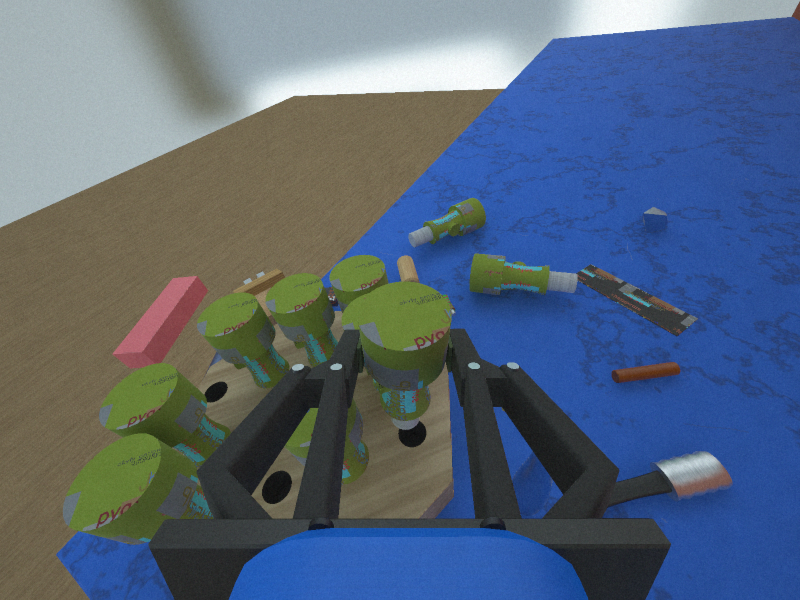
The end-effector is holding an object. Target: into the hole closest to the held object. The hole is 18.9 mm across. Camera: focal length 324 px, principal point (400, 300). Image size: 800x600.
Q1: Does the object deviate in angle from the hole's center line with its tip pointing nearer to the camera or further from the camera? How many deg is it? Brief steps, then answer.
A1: If it were straight, the object would be seen about 27° from end-on
It's seen about 25° from end-on
Its rear end leans 27 - 25 = 2° nearer to the camera, so its tip points further from the camera
Answer: further, 2°
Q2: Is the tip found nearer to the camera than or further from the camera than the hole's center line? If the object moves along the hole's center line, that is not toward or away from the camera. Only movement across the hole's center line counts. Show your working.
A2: Tip at (405, 416), hole at (412, 432)
Gap along the axis ≈ 16.4 mm
Pushed straight in, it lands at (408, 427)
Its miss has a component of 6.4 px further from the camera
Scale that way ≈ 1.47 px/mm
Offset = 6.4 / 1.47 = 4.4 mm
Answer: further
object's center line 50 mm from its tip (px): (405, 372)
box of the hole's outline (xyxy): [398, 419, 426, 447]
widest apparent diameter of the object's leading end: 28 px
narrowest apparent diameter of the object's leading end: 26 px
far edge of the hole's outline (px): (408, 419)
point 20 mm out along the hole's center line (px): (408, 419)
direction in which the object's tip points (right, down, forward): [0.02, 0.71, 0.70]
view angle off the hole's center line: 24°
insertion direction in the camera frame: [0.14, 0.71, 0.69]
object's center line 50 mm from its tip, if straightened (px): (393, 372)
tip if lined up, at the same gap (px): (409, 421)
